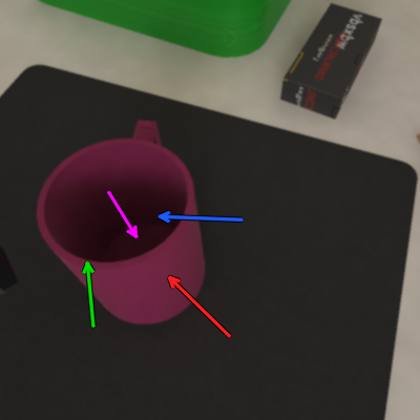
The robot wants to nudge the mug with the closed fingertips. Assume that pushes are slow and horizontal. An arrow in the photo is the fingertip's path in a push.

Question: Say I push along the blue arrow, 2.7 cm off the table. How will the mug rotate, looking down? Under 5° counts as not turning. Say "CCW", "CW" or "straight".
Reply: CCW

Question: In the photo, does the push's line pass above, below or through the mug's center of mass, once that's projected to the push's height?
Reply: Above it

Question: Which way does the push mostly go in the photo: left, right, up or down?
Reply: left

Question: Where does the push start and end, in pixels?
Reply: From (241, 219) to (160, 216)
